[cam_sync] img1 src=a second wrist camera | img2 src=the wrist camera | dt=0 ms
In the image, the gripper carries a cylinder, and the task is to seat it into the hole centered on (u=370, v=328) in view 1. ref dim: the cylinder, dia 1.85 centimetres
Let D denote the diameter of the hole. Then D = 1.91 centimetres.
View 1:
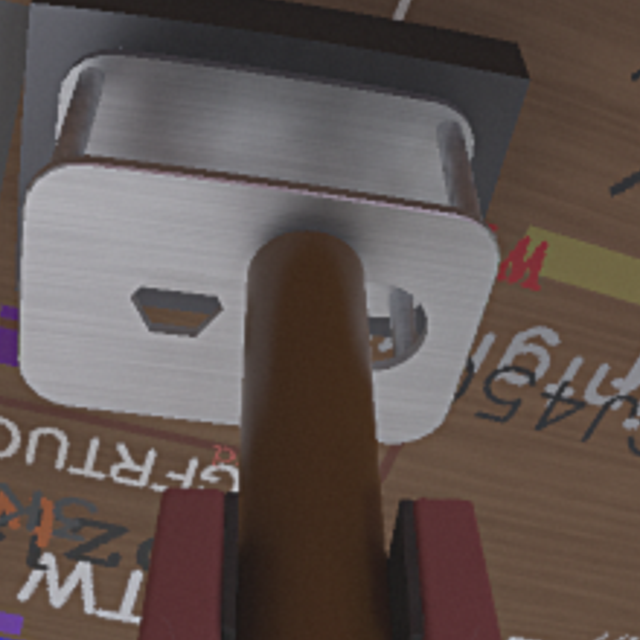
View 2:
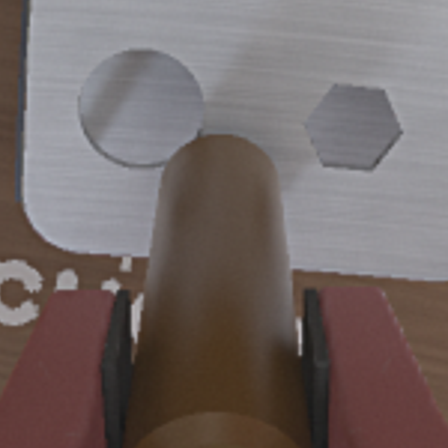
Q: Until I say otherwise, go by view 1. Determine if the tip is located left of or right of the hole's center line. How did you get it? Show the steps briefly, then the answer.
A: Tip at (305, 271), hole at (370, 328)
Gap along the axis ≈ 1.6 mm
Pushed straight in, it lands at (305, 265)
Its miss has a component of 62.0 px left
Scale that way ≈ 6.16 px/mm
Offset = 62.0 / 6.16 = 10.1 mm
Answer: Left
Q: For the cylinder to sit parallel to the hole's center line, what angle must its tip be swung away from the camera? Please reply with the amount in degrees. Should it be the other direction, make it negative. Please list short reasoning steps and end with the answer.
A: If it were straight, the cylinder would be seen about 36° from end-on
It's seen about 36° from end-on
Its rear end leans 36 - 36 = 0°
Answer: 0
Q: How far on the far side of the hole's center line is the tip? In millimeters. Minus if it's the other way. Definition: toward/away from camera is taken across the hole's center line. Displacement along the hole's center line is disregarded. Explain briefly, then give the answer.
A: View 1: tip at (305, 271), hole at (370, 328)
View 2: tip at (220, 187), hole at (141, 109)
Let g be the gap along the axis, d the offset away from view 1's camera, and s the offset to the right in view 1
s ≈ -10.1 mm
In view 1 it looks -9.9 mm out along the axis: 0.63 g + 0.77 d + 0.03 s = -9.9
In view 2 it looks 8.8 mm out along the axis: 0.28 g - 0.89 d + 0.37 s = 8.8
Solving: g = 1.4 mm, d = -13.6 mm
Answer: -13.6
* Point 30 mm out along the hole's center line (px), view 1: (380, 456)
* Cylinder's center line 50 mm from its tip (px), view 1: (309, 505)
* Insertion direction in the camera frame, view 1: [-0.06, -0.72, 0.69]
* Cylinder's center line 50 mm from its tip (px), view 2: (218, 332)
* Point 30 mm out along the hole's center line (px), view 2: (125, 174)
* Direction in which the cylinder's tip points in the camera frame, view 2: [-0.08, -0.49, 0.87]
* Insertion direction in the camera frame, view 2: [-0.08, -0.49, 0.87]
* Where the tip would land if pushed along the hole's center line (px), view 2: (220, 183)
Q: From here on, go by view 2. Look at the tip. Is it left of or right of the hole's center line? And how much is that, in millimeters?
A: Right, 13.3 mm
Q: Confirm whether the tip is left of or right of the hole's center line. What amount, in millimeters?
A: Right, 13.3 mm
